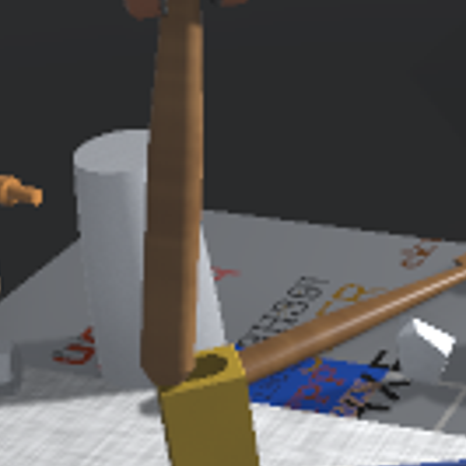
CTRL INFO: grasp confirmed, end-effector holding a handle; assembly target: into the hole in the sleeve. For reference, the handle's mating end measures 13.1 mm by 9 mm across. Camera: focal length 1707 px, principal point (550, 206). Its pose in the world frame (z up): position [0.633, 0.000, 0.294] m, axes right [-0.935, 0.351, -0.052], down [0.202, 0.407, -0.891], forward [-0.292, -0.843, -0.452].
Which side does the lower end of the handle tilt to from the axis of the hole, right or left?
left
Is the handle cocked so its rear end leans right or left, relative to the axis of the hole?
right
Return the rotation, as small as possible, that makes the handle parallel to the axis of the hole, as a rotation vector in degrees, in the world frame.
[-11, 12, 0]
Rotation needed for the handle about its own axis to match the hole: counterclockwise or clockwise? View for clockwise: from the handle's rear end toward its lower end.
counterclockwise
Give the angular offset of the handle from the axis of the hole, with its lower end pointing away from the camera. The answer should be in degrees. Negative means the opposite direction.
-12
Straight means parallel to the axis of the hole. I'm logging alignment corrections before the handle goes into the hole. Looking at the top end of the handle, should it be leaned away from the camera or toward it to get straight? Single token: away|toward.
toward
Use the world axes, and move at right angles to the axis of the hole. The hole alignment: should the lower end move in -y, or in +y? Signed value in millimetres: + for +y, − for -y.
-4.6
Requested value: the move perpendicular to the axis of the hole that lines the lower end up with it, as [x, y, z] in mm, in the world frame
[-8.2, -4.6, 0.0]
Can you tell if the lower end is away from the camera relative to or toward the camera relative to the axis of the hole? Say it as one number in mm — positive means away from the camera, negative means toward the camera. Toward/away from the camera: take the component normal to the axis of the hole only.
-5.3
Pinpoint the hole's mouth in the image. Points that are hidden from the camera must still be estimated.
(197, 367)
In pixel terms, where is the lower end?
(166, 381)
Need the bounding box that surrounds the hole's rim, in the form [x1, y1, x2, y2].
[167, 354, 227, 381]
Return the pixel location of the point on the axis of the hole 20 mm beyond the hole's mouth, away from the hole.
(185, 296)
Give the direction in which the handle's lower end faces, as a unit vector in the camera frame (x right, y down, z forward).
[-0.08, 0.97, 0.21]
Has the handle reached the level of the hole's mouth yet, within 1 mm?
yes
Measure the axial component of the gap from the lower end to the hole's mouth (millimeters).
1.0
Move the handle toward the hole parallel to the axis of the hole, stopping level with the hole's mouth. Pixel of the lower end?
(167, 385)
